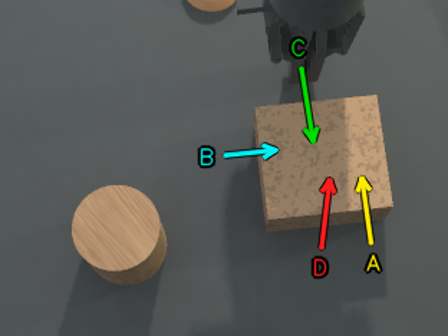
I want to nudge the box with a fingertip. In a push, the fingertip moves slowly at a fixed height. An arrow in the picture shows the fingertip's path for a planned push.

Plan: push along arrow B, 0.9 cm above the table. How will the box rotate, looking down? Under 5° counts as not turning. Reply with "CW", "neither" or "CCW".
CW
